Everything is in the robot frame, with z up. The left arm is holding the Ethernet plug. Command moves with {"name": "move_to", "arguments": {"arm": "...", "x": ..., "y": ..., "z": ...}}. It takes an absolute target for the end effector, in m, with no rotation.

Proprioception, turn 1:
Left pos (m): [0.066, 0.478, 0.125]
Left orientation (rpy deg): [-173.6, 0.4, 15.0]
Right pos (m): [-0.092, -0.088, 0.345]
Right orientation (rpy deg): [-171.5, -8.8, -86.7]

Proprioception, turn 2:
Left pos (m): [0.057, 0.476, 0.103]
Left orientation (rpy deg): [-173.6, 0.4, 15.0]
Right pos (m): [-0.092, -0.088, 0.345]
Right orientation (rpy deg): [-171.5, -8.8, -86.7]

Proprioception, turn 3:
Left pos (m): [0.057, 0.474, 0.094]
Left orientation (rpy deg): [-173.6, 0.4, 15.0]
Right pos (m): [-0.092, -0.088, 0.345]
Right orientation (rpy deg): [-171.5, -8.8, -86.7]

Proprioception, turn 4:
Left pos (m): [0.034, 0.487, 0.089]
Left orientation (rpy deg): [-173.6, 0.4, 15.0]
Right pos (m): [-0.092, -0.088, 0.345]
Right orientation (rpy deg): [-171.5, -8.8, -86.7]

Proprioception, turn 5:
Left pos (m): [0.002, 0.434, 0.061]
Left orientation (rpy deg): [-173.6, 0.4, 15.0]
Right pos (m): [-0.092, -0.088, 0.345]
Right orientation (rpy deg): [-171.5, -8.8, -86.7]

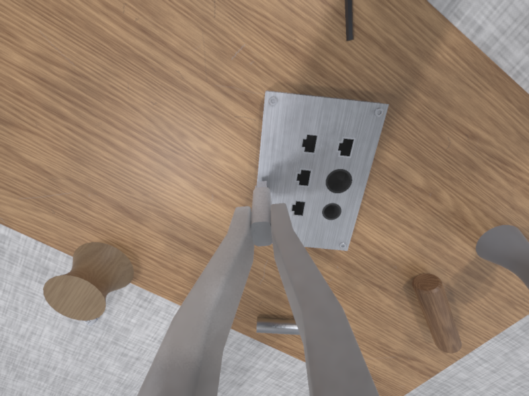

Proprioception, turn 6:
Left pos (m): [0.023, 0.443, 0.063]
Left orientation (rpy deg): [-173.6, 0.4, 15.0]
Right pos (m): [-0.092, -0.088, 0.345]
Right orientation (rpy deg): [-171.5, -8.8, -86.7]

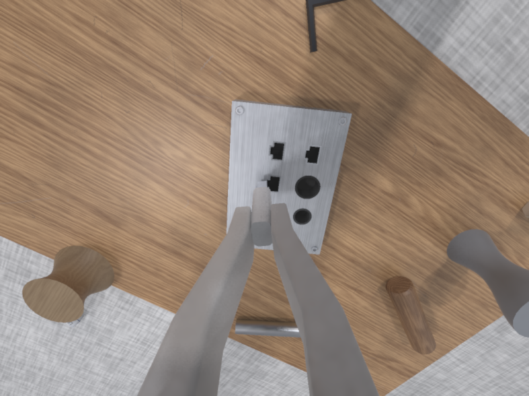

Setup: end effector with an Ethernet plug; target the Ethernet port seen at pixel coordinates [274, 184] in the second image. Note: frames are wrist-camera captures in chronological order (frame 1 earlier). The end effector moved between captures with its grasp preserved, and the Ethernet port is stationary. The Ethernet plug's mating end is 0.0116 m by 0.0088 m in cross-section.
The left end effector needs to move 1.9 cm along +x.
{"name": "move_to", "arguments": {"arm": "left", "x": 0.042, "y": 0.443, "z": 0.063}}
